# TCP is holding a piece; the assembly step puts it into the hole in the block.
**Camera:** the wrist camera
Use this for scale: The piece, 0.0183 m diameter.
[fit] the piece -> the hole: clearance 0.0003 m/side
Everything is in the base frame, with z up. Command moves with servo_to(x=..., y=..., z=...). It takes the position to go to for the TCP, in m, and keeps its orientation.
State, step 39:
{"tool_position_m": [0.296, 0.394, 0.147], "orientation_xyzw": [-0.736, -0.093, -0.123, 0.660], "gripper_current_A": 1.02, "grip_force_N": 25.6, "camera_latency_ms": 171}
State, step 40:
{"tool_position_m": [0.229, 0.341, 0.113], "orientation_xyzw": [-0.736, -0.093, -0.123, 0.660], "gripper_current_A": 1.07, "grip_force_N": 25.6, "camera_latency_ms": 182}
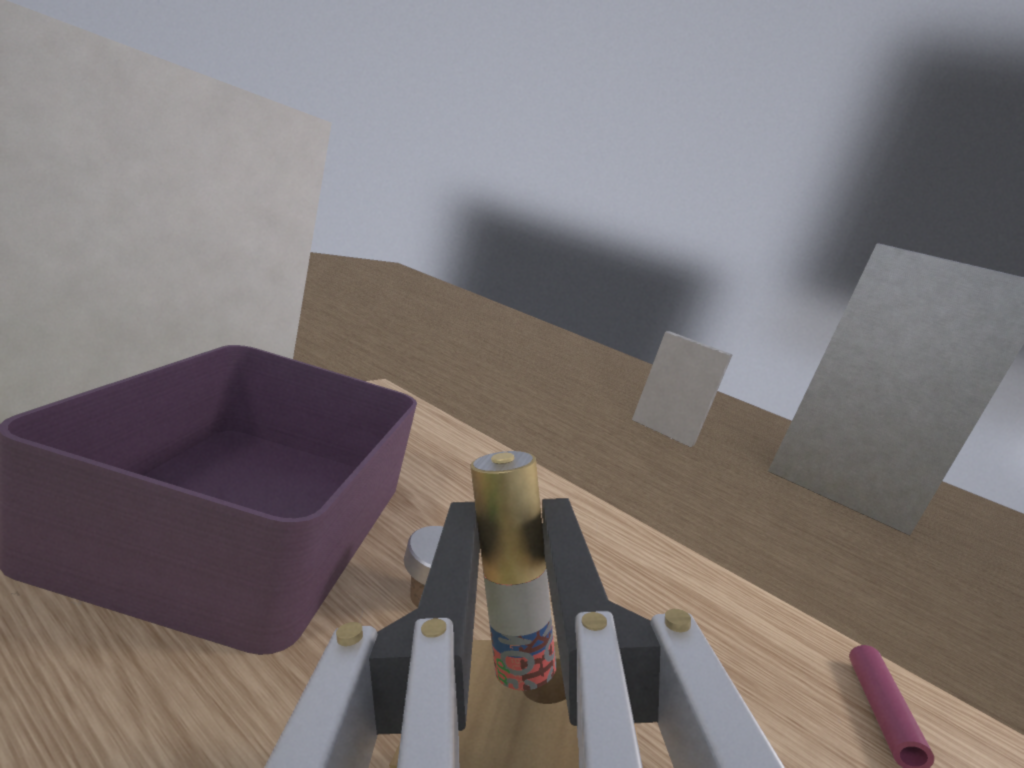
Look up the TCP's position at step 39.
[0.296, 0.394, 0.147]
